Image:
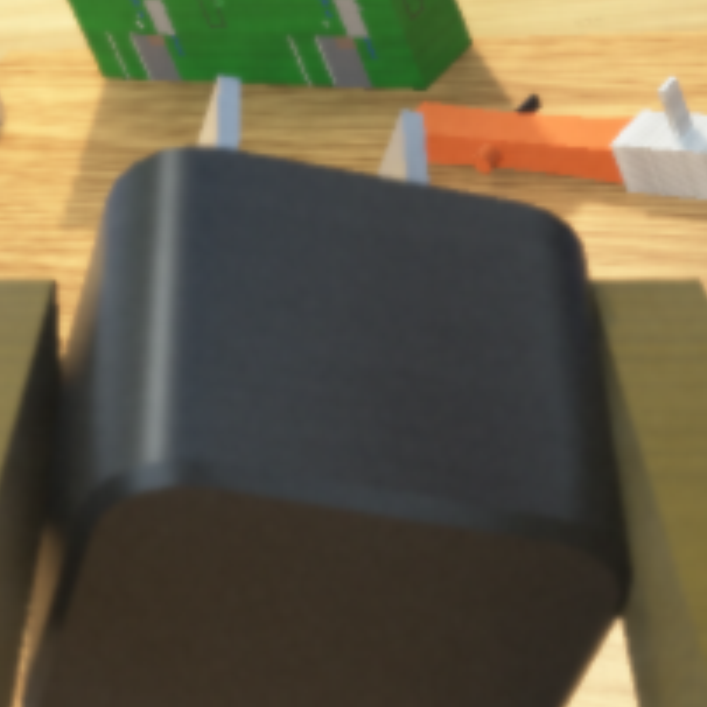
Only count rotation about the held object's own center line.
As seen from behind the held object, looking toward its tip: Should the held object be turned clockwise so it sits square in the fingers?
no
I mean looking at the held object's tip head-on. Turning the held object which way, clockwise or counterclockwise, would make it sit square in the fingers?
clockwise
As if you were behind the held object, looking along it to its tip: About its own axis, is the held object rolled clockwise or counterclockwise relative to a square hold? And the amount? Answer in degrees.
14.8° clockwise
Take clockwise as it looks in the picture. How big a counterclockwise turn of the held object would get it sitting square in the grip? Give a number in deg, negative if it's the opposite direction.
+14.8
